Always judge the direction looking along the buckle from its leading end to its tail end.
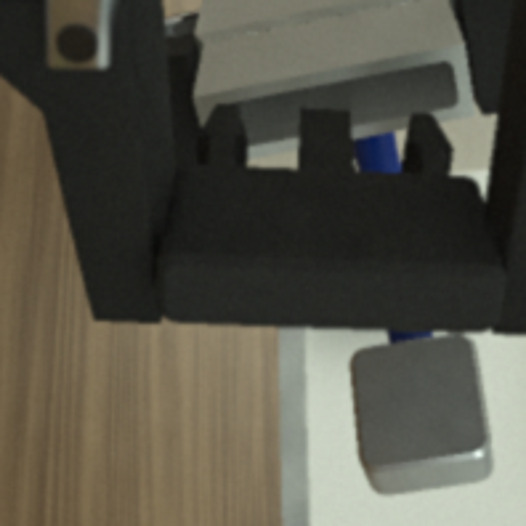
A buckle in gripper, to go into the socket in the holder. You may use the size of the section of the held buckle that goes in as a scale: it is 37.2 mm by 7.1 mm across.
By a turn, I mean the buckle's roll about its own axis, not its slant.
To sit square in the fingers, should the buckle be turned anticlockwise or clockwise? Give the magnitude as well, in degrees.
2 degrees clockwise
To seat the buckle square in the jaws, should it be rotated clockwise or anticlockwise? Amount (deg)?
2 degrees clockwise
